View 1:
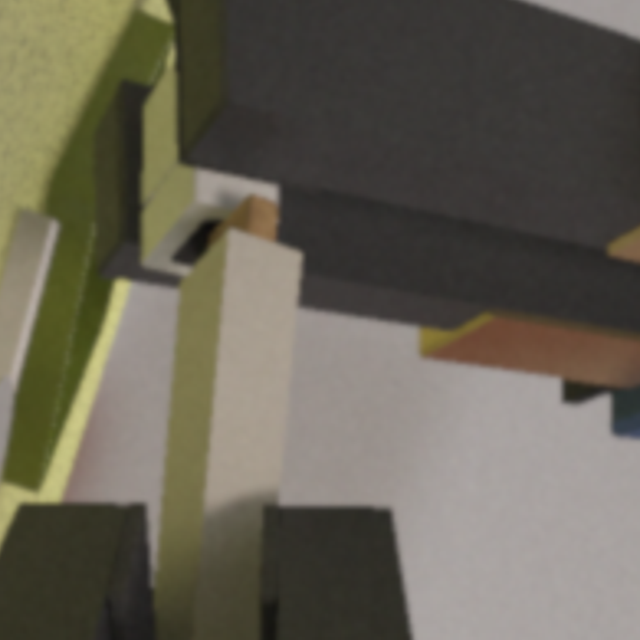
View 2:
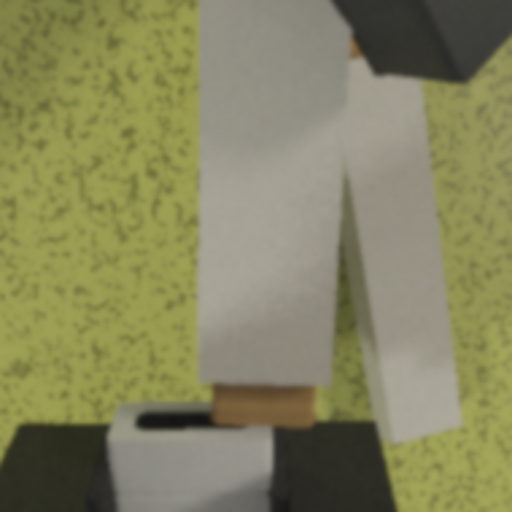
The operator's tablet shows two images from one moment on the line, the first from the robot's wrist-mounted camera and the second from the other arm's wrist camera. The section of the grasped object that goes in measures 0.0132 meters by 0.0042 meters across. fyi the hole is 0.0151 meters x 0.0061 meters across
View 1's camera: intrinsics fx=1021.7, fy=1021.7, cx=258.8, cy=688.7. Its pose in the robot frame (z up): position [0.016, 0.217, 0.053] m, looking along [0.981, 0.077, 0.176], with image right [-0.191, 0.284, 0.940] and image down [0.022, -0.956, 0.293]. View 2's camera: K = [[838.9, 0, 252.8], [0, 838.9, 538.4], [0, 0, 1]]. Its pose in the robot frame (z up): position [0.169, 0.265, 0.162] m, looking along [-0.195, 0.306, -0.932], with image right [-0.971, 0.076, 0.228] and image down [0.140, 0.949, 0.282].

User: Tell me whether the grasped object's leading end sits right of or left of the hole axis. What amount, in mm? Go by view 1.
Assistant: right, 4.8 mm
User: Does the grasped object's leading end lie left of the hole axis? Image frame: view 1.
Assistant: no
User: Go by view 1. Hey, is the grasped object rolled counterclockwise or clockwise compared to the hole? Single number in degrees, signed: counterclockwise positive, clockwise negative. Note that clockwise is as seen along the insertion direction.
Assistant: -0.6
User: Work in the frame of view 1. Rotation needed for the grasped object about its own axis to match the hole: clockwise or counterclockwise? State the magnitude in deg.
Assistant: counterclockwise, 0.6°
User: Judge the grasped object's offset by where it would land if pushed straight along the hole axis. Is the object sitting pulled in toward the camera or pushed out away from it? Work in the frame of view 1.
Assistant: Pulled in toward the camera, 8.1 mm.
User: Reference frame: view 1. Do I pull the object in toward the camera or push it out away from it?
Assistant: Push it out away from the camera, 8.1 mm.
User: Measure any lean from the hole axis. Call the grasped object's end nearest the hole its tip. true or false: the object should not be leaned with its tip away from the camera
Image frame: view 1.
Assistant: true
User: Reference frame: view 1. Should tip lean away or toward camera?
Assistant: toward
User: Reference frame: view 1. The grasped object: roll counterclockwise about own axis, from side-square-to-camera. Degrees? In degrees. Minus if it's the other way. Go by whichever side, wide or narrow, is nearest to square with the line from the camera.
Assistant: -22.2
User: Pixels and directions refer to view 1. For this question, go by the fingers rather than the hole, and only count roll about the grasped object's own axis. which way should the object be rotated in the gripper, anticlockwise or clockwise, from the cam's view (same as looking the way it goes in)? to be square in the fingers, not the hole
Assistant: anticlockwise
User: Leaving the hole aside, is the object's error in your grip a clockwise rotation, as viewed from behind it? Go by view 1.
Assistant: Yes
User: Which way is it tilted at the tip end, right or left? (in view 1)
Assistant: right
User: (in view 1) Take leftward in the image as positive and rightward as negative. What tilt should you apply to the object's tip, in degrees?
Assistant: 4.0°
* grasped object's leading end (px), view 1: [242, 221]
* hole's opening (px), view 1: [206, 244]
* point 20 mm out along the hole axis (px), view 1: [203, 390]
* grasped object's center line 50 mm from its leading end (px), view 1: [208, 603]
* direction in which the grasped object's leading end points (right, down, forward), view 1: [0.08, -0.99, 0.09]
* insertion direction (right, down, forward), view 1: [0.02, -1.00, 0.03]
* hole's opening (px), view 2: [192, 420]
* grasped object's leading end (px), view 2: [263, 420]
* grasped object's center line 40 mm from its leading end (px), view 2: [273, 67]
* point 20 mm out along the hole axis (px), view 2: [183, 266]
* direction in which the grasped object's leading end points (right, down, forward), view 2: [-0.02, 0.88, 0.47]
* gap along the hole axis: 0.5 mm
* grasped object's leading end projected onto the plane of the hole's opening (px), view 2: [263, 424]
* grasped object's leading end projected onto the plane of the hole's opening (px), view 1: [242, 217]
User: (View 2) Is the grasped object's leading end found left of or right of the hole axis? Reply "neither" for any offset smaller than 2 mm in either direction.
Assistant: right
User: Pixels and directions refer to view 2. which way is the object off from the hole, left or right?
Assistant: right
